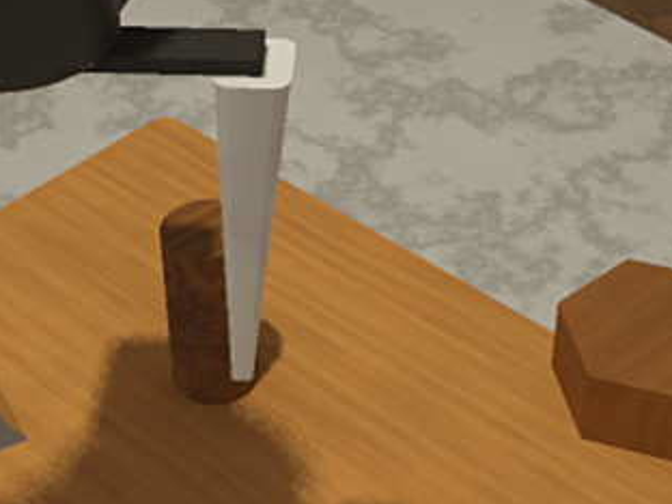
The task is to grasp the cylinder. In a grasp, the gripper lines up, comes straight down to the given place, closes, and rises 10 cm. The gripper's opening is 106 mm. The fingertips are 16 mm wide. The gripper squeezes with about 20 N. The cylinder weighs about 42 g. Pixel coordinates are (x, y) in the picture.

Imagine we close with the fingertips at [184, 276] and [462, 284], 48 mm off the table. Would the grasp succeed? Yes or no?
No
